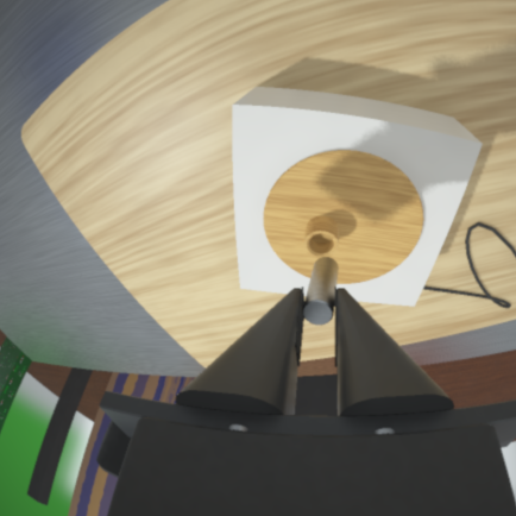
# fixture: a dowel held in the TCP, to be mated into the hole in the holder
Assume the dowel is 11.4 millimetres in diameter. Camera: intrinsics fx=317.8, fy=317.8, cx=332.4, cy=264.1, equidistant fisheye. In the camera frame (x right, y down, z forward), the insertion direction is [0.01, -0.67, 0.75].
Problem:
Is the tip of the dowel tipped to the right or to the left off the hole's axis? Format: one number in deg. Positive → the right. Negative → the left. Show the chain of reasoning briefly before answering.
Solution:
Tip at (326, 267)
30 mm back along its center line: (319, 304)
If it were straight, that would be at (324, 319)
The difference has a component of 5.6 px to the left
At about 2.62 px/mm, that's 5.6 / 2.62 = 2.1 mm
Its tail end leans asin(2.1 / 30) = 4° that way, so its tip points to the right
Final answer: 4

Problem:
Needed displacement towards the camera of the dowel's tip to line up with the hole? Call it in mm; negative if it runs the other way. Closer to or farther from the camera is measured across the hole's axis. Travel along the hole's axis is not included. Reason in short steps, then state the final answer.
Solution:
Tip at (326, 267), hole at (321, 245)
Gap along the axis ≈ 24.1 mm
Pushed straight in, it lands at (327, 235)
Its miss has a component of 9.9 px nearer to the camera
Scale that way ≈ 1.52 px/mm
Offset = 9.9 / 1.52 = 6.5 mm
Final answer: -6.5

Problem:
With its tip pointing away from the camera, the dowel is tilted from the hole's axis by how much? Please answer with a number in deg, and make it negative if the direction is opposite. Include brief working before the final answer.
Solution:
If it were straight, the dowel would be seen about 42° from end-on
It's seen about 28° from end-on
Its tail end leans 42 - 28 = 14° nearer to the camera, so its tip points further from the camera
Final answer: 14

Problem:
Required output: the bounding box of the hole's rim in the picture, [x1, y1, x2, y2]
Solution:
[308, 234, 333, 254]

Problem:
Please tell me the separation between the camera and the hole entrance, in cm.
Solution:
16.7 cm

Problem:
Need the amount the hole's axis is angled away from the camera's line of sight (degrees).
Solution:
38°

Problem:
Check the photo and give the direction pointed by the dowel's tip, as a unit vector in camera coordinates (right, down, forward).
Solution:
[0.07, -0.46, 0.89]

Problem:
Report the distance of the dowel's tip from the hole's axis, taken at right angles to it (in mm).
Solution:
7.1 mm
